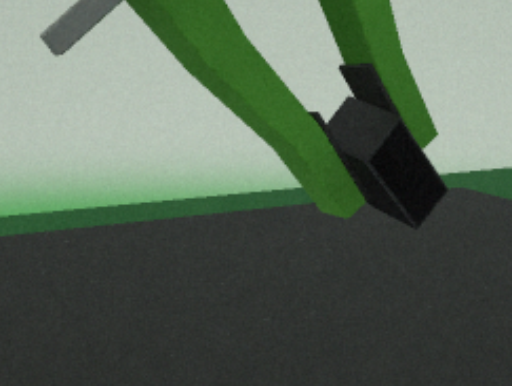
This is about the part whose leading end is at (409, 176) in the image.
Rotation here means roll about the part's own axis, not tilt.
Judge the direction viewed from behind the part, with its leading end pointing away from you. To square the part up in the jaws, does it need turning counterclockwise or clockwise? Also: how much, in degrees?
12 degrees counterclockwise
